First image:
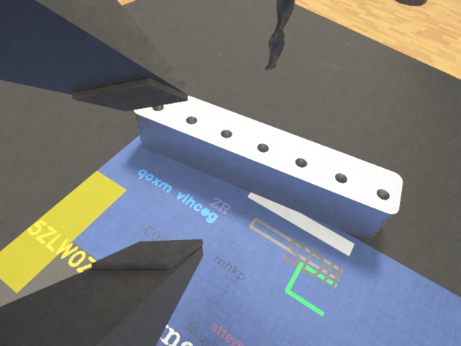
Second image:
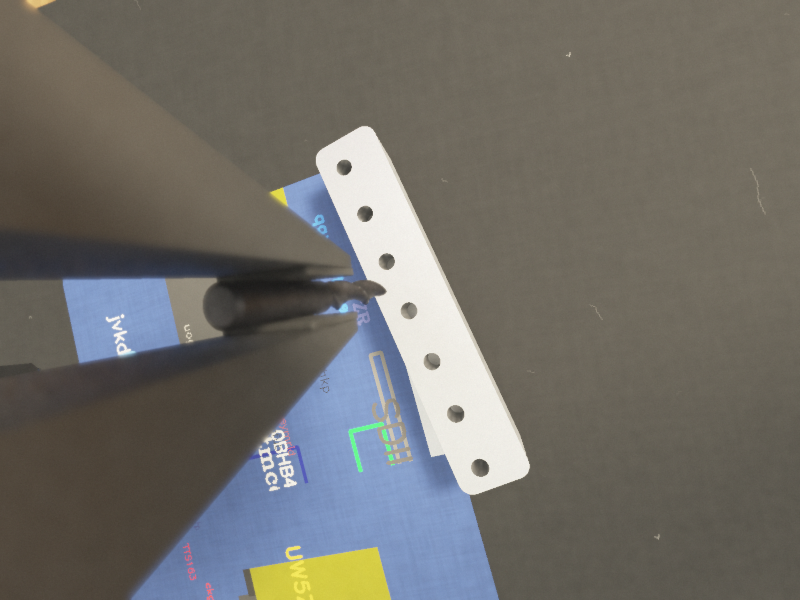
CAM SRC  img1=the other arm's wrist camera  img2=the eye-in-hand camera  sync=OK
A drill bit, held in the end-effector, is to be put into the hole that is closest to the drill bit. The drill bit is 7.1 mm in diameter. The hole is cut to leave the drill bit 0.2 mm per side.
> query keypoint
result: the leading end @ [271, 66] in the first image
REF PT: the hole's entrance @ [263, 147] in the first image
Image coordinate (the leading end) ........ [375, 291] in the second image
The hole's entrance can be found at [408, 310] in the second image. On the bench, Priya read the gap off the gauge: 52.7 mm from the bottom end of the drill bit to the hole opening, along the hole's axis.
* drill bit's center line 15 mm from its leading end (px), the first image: [277, 39]
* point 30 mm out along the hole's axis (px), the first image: [272, 109]
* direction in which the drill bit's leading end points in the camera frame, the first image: [-0.08, 0.50, 0.86]
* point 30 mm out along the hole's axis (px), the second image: [393, 311]
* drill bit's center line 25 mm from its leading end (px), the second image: [340, 294]
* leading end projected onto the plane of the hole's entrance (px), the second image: [407, 296]
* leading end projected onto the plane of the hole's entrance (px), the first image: [255, 142]
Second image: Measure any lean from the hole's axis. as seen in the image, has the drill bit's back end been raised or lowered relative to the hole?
it's been lowered.
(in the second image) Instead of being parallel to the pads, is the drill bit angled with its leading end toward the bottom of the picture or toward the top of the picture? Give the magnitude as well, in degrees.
0°
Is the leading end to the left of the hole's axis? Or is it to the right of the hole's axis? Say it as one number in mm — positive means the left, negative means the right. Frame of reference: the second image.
+1
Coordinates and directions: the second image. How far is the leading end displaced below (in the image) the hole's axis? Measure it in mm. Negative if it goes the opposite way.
-6
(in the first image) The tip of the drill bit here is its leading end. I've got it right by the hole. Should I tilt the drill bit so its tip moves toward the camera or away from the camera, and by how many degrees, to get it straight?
Tip toward the camera, 6°
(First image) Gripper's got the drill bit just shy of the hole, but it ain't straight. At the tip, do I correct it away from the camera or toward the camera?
Toward
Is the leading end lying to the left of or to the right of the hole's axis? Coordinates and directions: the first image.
left
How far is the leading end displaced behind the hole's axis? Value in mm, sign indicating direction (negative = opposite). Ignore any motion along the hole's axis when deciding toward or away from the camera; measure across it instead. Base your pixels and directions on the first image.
+3
